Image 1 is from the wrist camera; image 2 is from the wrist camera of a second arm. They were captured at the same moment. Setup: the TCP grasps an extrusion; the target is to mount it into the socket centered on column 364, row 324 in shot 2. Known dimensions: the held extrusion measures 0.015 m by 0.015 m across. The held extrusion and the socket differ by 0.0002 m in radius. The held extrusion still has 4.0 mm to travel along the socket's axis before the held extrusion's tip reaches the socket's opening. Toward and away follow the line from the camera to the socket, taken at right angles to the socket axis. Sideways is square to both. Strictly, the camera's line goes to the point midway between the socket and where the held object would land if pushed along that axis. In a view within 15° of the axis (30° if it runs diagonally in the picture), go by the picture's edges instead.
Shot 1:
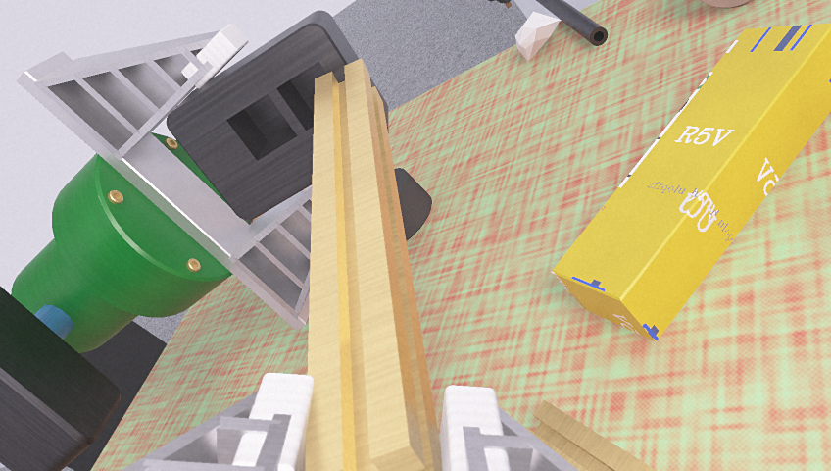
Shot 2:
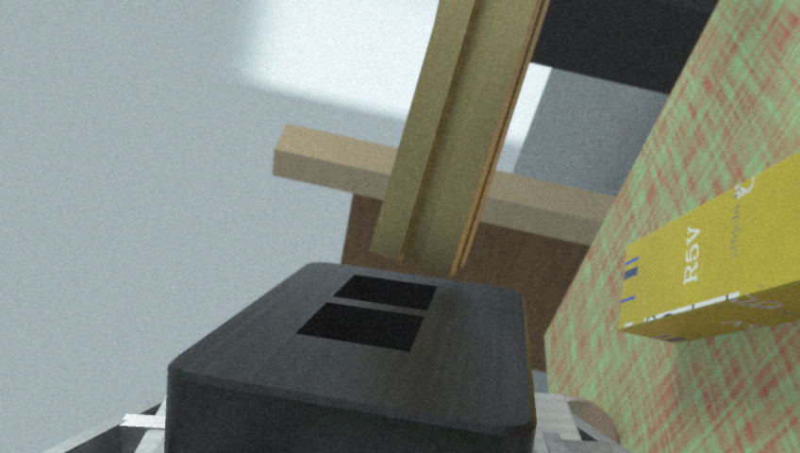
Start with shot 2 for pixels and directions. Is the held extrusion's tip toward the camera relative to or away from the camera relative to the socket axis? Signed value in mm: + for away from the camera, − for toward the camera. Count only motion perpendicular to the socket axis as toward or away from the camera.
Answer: +29.1
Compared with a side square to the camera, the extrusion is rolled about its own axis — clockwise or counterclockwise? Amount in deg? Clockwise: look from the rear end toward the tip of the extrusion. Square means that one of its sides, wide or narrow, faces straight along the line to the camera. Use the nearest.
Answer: 12 degrees clockwise
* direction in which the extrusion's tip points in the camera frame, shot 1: [-0.11, -0.58, 0.80]
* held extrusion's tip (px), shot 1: (349, 90)
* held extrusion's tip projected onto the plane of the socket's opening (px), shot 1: (350, 87)
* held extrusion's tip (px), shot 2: (419, 257)
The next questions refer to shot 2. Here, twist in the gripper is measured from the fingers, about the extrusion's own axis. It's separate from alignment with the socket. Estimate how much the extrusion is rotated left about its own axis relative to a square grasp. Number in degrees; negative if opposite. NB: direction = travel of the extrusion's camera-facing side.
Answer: -27
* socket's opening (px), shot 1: (262, 128)
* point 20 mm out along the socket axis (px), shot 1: (250, 149)
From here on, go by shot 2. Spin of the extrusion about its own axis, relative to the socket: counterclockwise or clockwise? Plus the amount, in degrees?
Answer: 8 degrees clockwise
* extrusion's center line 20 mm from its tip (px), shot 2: (450, 153)
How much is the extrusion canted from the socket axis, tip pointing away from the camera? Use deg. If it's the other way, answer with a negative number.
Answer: +3
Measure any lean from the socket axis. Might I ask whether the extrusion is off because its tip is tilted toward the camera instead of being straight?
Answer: No
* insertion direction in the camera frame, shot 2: [-0.10, 0.98, 0.18]
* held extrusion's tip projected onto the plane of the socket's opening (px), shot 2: (417, 278)
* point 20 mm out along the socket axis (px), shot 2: (378, 185)
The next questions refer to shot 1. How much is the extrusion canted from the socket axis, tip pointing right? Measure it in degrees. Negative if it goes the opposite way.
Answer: -8
